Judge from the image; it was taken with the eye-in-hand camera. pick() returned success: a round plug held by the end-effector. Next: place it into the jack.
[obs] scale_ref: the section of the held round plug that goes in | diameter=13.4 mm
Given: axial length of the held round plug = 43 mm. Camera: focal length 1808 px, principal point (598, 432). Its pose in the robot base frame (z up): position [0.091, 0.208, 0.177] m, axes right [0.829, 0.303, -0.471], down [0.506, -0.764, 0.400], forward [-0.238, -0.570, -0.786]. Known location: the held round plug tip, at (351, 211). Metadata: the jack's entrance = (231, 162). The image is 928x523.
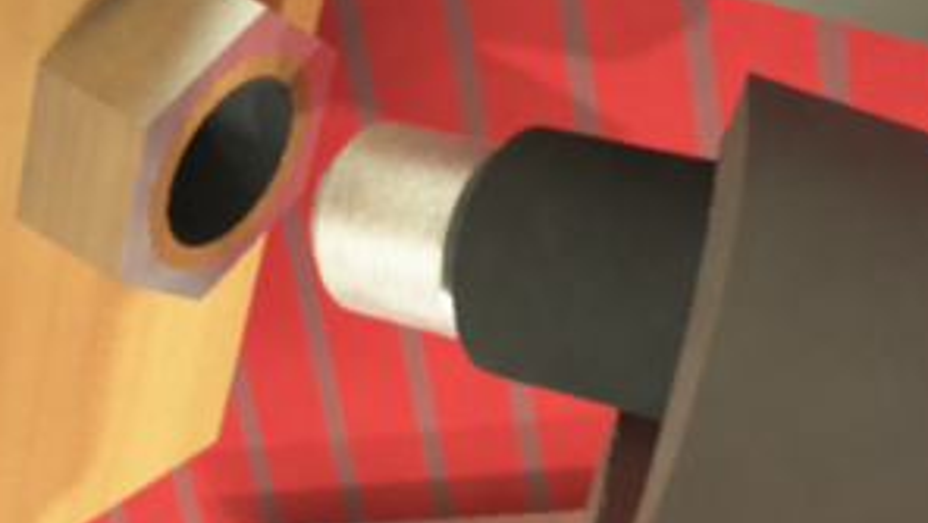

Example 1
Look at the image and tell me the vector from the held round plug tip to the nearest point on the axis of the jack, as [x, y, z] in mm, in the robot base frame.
[0.0, -0.1, 2.4]
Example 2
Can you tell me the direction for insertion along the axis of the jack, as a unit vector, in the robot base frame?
[-1.00, 0.00, 0.00]
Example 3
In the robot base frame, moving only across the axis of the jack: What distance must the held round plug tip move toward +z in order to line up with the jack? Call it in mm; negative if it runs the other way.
2.4
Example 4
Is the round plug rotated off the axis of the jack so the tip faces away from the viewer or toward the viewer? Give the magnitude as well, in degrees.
away, 12°
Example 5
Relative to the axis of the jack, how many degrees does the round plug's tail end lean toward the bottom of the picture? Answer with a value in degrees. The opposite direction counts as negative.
-15
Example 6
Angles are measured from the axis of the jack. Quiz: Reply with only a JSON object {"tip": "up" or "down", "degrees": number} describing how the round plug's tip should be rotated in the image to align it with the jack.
{"tip": "up", "degrees": 15}
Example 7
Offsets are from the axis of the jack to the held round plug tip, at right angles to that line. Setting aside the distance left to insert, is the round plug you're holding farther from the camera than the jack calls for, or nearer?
Farther
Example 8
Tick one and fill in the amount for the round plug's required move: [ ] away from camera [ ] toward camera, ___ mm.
Toward camera, 2.0 mm
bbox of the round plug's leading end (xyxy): [310, 145, 390, 276]
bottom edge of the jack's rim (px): (182, 245)
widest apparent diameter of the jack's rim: 192 px
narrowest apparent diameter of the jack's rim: 93 px
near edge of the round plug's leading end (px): (315, 193)
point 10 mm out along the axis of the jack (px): (344, 230)
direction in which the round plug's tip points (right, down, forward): [-0.87, -0.25, 0.43]
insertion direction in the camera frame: [-0.83, -0.51, 0.24]
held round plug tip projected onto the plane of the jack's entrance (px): (252, 152)
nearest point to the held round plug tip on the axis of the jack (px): (331, 222)
